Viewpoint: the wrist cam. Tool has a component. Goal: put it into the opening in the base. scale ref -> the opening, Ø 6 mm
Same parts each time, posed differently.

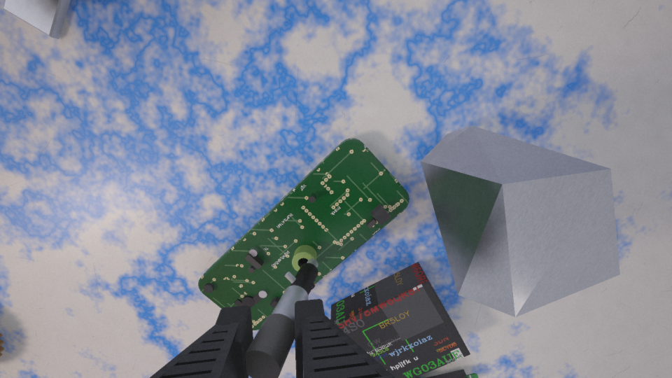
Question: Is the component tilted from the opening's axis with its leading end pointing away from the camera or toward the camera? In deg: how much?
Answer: toward, 2.8°
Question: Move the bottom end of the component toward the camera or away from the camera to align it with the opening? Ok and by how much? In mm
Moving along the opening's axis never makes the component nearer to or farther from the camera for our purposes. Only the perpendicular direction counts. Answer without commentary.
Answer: away, 1.6 mm
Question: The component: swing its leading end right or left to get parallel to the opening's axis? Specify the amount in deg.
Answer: left, 9.7°
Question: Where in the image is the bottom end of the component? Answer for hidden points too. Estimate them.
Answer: [312, 263]
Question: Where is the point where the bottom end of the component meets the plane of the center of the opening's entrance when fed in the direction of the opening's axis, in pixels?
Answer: [313, 262]
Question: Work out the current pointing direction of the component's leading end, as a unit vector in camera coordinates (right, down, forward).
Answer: [0.19, -0.28, 0.94]
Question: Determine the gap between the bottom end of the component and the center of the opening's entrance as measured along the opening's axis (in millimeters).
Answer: 1.0 mm

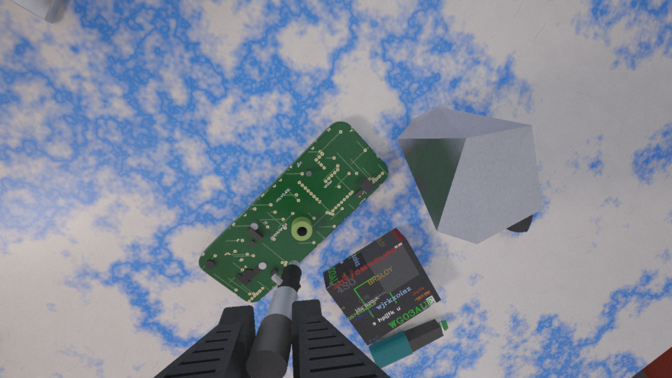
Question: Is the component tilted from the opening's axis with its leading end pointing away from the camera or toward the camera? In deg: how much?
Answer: away, 0.1°
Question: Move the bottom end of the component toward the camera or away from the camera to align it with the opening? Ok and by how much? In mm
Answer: toward, 9.0 mm
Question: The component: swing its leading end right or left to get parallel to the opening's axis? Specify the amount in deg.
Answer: left, 8.2°
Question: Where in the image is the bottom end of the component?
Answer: [294, 265]
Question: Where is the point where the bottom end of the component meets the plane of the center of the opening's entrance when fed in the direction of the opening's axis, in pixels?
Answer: [294, 246]
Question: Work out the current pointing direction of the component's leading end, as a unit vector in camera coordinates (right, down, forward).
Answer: [-0.01, -0.25, 0.97]
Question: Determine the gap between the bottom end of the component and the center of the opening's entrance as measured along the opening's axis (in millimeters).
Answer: 21.0 mm

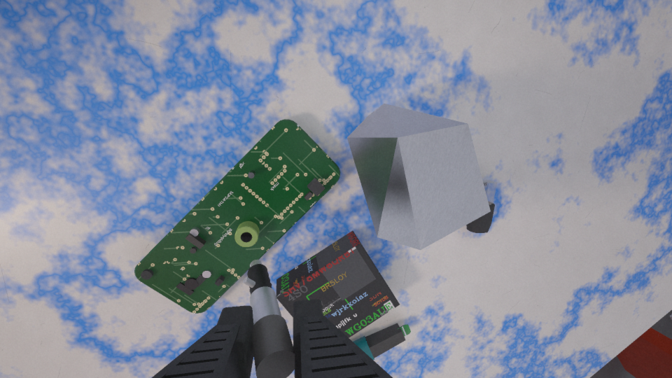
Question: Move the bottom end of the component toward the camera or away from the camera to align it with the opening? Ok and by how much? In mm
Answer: toward, 5.7 mm
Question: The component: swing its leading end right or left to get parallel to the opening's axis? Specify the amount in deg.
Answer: right, 11.4°
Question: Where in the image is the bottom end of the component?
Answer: [255, 264]
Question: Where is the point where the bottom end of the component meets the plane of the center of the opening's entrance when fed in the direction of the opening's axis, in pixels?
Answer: [258, 249]
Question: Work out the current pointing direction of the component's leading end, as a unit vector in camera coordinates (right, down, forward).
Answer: [-0.37, -0.29, 0.88]
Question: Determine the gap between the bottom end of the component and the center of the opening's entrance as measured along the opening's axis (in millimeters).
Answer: 16.2 mm

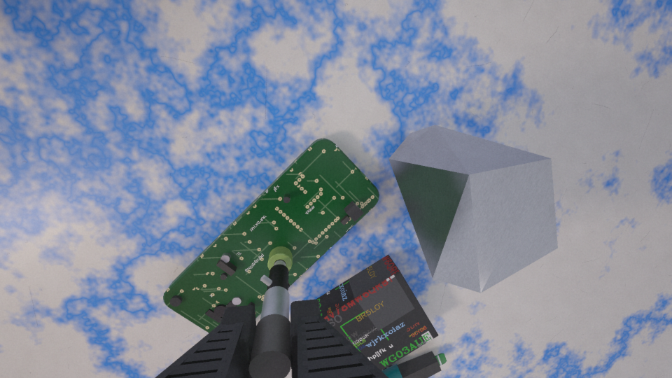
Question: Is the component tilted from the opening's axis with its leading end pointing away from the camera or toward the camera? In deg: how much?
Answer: 0.0°
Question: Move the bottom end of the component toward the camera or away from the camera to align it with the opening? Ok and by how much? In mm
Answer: 0.0 mm
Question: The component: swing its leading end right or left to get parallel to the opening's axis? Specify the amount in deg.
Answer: 0.0°
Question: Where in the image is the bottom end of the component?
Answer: [279, 264]
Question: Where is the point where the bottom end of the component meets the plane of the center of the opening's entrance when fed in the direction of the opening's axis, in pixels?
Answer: [279, 264]
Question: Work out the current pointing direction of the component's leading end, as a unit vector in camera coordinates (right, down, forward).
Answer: [-0.15, -0.26, 0.95]
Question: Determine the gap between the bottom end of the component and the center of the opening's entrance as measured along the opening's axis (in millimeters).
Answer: 0.1 mm

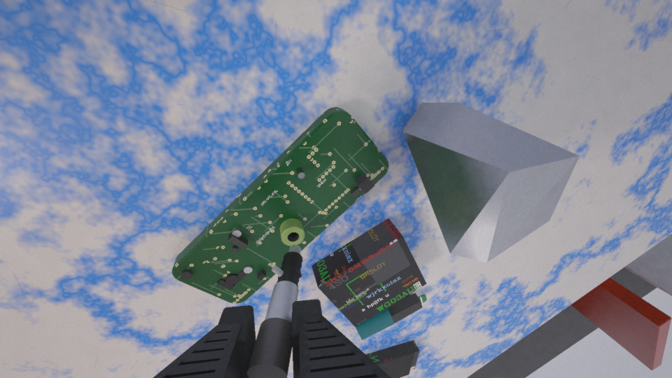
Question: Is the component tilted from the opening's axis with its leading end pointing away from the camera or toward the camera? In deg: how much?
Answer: away, 2.7°
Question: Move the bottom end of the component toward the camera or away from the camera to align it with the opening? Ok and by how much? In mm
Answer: toward, 2.1 mm
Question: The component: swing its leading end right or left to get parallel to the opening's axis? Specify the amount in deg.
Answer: left, 16.8°
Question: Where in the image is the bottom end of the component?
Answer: [295, 248]
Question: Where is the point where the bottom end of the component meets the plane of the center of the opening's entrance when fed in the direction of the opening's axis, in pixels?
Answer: [293, 240]
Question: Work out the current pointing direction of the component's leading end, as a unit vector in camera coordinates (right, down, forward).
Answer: [0.01, -0.47, 0.88]
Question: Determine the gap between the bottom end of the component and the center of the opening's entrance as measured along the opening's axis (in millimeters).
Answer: 6.8 mm

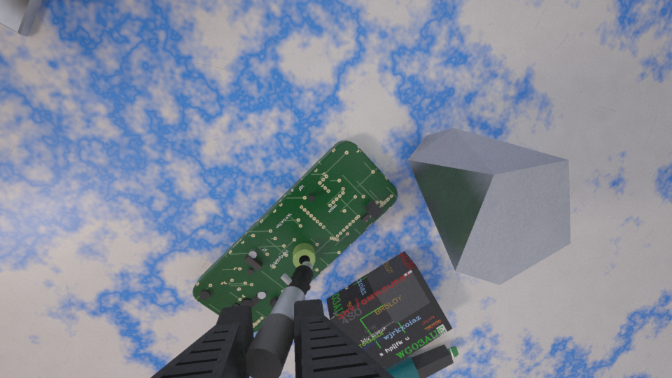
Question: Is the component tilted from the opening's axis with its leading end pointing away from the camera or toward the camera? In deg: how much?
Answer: away, 2.0°
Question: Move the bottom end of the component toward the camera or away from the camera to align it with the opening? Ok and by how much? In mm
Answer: away, 0.6 mm
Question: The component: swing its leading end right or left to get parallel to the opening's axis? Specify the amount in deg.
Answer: left, 16.0°
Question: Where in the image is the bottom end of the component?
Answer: [307, 266]
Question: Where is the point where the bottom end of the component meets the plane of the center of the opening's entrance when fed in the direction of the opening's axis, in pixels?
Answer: [306, 258]
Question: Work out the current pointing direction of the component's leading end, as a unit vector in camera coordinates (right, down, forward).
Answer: [0.13, -0.24, 0.96]
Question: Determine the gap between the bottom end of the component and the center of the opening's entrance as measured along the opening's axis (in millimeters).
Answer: 7.1 mm

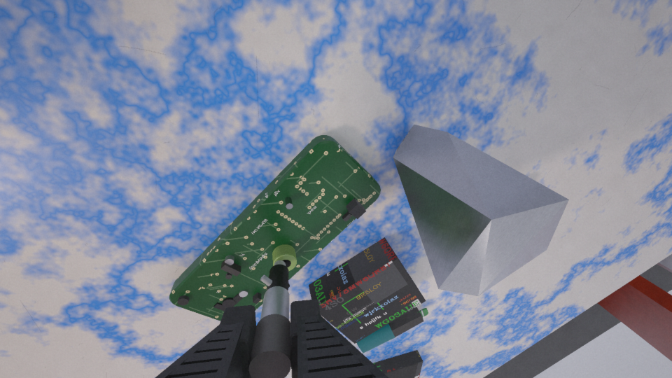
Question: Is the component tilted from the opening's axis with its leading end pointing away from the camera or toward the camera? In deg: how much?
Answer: away, 14.4°
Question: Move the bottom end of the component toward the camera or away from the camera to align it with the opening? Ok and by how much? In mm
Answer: away, 1.7 mm
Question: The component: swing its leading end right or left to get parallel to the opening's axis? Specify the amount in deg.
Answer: left, 5.5°
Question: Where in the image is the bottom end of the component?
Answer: [279, 264]
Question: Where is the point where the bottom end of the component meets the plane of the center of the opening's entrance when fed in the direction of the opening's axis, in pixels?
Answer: [279, 262]
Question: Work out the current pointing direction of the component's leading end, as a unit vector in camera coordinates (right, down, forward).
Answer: [-0.15, -0.26, 0.95]
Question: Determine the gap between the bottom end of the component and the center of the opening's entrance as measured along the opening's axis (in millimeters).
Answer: 1.8 mm

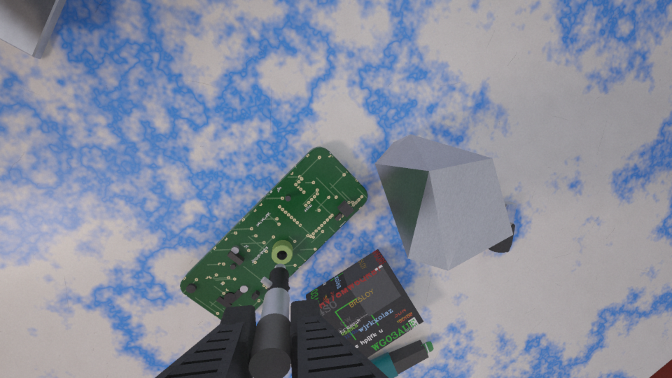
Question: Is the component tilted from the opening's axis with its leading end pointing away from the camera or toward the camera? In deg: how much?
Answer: 0.0°
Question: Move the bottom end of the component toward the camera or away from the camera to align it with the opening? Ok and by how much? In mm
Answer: away, 3.0 mm
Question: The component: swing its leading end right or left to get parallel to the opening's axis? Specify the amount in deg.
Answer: 0.0°
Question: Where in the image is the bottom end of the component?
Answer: [280, 268]
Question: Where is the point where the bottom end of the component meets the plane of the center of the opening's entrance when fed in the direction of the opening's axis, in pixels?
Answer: [281, 250]
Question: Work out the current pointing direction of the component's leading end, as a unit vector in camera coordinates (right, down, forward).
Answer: [-0.15, -0.21, 0.97]
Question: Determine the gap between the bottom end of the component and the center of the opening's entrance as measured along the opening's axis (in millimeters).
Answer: 21.0 mm
